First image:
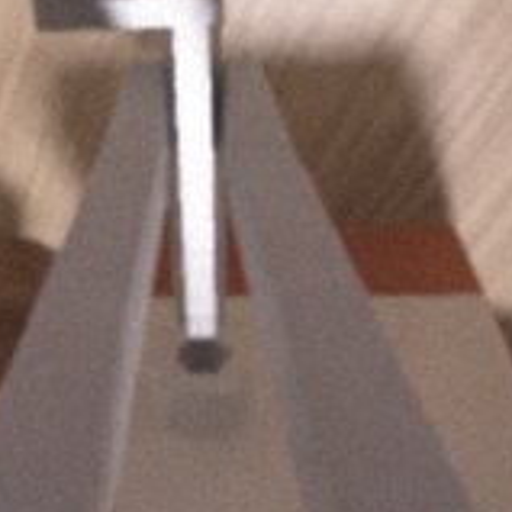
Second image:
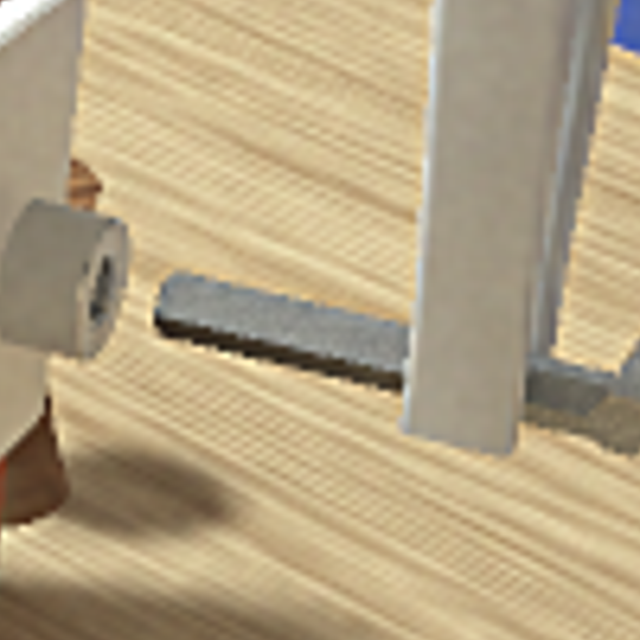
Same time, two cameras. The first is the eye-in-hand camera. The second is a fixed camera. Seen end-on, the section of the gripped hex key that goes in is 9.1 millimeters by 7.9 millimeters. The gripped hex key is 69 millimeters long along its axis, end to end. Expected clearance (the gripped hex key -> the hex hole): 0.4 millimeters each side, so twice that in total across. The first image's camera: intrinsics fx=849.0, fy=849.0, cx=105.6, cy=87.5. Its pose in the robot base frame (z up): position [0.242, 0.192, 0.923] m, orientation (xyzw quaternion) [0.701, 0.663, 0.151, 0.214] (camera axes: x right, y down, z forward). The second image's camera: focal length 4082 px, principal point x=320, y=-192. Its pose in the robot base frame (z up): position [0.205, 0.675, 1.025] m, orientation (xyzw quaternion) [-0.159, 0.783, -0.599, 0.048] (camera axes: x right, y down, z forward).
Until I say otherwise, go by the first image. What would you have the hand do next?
It's lined up and straight, so guide it straight in.
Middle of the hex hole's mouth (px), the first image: x=201, y=353
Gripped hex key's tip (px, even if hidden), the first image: x=200, y=321
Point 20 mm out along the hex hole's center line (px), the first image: x=198, y=272
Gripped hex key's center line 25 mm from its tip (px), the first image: x=197, y=213
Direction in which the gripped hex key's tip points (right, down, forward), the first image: [0.08, 0.87, 0.50]
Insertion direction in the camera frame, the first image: [0.08, 0.87, 0.49]
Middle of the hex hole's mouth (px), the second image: x=105, y=290
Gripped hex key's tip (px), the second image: x=163, y=302
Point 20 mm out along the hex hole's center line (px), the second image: x=245, y=323
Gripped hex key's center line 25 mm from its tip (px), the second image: x=340, y=344
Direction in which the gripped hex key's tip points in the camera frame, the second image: [-0.95, -0.19, 0.26]
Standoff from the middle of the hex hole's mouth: 8 mm
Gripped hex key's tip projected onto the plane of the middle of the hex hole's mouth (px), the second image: x=105, y=288
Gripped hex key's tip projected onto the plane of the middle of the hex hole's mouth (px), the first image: x=202, y=354
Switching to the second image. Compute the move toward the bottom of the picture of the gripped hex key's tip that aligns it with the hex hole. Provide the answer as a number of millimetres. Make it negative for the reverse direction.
0
